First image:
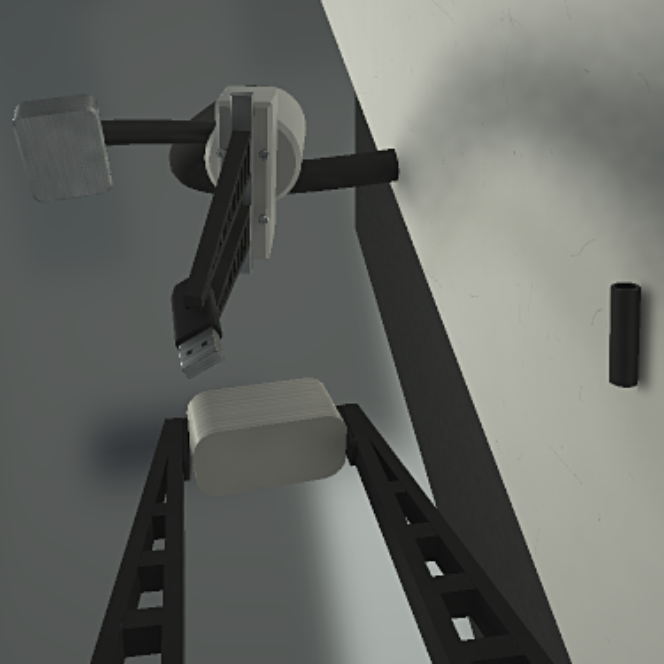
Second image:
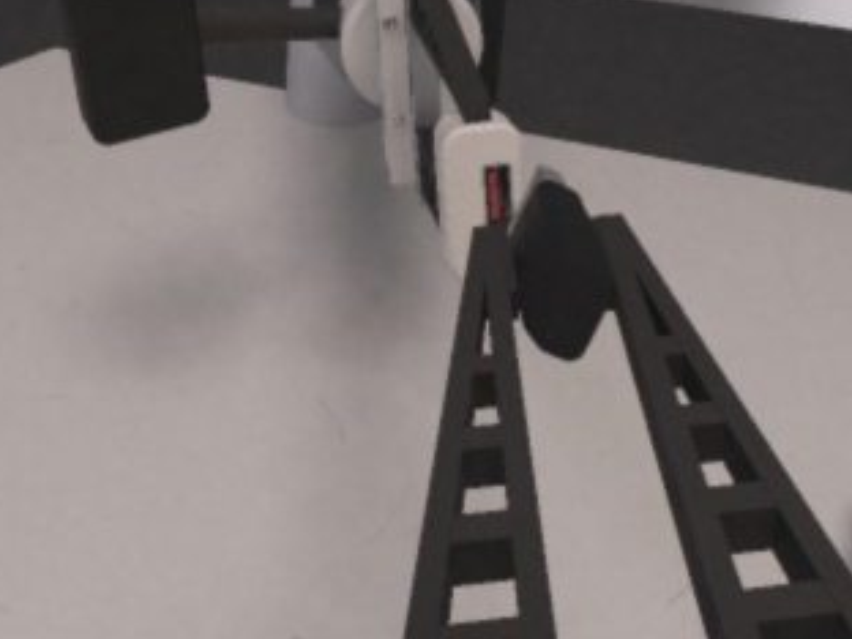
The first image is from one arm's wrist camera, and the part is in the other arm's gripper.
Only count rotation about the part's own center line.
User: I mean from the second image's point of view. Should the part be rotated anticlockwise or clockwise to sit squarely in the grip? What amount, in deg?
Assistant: anticlockwise, 30 deg
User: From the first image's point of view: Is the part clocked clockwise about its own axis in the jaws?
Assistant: no
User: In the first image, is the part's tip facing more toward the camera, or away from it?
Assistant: toward
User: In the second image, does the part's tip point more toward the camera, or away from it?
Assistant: away
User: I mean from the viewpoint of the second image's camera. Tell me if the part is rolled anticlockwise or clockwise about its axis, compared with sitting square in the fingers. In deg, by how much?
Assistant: clockwise, 30 deg
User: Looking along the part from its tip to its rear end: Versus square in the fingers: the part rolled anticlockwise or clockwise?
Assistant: anticlockwise
